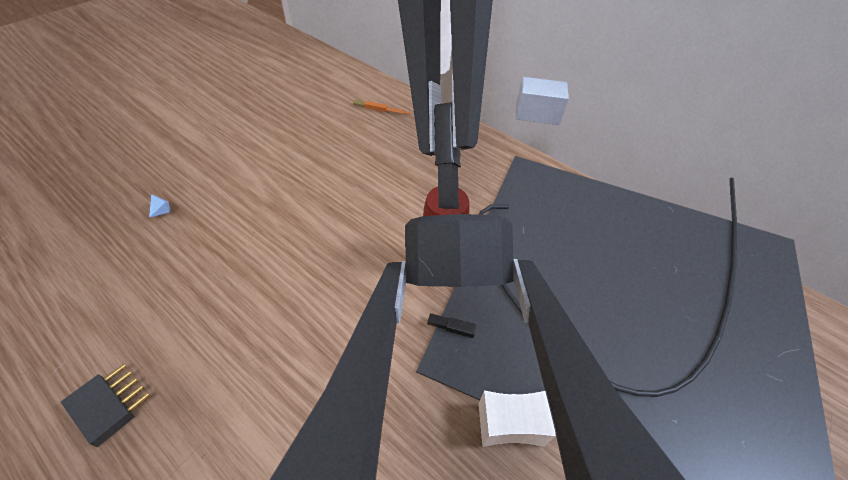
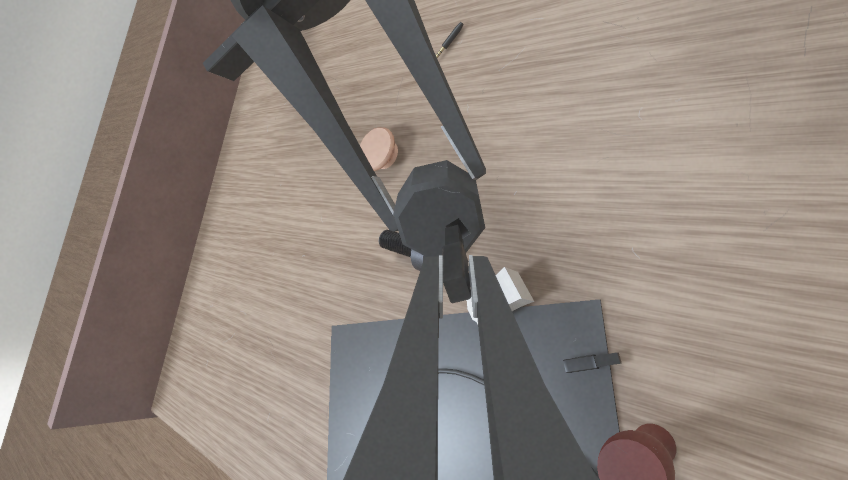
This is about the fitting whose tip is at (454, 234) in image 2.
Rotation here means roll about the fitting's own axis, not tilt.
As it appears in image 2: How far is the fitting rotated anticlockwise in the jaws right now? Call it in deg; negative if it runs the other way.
+16
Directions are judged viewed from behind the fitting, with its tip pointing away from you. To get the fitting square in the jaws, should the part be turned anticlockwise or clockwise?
Clockwise
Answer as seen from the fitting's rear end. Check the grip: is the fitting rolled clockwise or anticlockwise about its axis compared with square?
Anticlockwise
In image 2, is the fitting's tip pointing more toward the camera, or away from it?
Away
